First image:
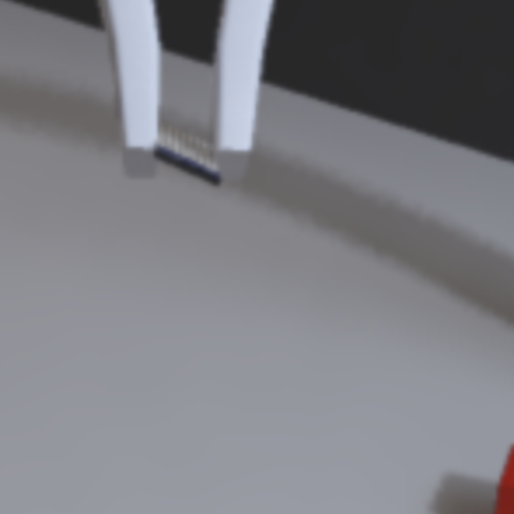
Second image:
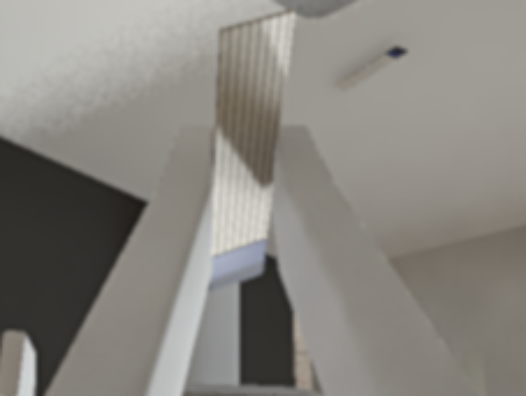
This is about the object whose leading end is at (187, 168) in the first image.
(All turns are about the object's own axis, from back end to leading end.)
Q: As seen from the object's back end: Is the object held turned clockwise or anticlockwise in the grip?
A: Anticlockwise
